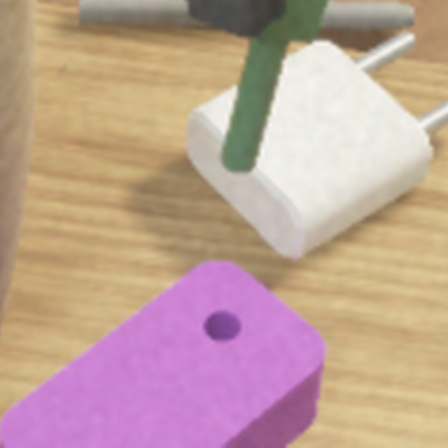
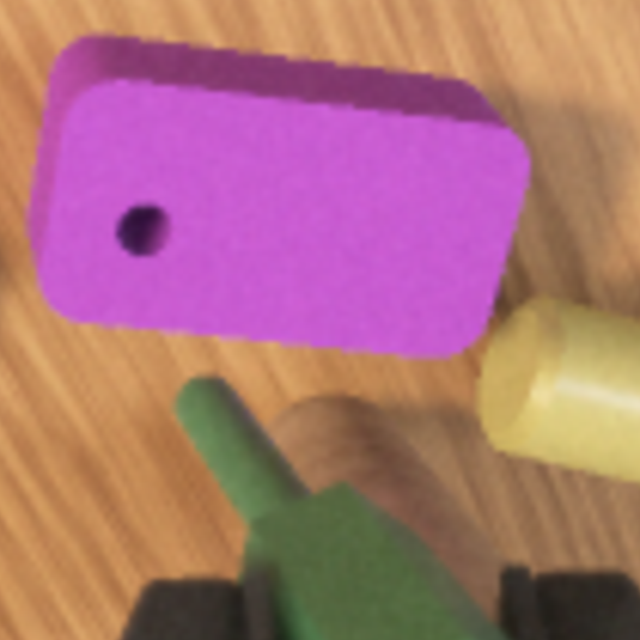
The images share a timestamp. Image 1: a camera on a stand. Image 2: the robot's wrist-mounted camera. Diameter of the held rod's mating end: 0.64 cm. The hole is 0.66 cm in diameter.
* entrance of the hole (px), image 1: (222, 326)
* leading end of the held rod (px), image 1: (238, 158)
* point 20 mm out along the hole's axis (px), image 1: (229, 253)
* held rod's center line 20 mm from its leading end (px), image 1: (256, 90)
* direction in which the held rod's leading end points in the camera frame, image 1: [-0.18, 0.71, 0.69]
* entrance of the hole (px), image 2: (144, 231)
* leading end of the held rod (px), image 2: (205, 404)
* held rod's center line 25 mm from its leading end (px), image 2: (268, 495)
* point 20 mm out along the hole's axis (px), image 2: (169, 301)
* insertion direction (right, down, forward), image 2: [-0.10, -0.51, 0.86]
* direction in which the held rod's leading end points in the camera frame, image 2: [-0.16, -0.37, 0.91]
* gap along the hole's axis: 45 mm
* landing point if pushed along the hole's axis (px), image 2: (144, 230)
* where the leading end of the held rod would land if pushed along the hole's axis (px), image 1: (222, 325)
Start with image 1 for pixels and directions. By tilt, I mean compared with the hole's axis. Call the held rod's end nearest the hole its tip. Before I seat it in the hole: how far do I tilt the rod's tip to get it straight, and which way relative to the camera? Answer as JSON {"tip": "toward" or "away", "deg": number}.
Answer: {"tip": "toward", "deg": 7}
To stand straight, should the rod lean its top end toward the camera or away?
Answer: away
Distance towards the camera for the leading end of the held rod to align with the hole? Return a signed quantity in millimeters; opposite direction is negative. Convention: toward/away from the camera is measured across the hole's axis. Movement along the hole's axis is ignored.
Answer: 0
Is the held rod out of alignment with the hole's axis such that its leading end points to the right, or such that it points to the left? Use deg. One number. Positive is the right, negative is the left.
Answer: -5
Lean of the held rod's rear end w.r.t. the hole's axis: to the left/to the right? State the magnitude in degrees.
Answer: 5° right
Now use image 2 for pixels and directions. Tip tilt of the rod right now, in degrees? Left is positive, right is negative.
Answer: +6°
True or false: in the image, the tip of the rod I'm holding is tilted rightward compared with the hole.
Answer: False
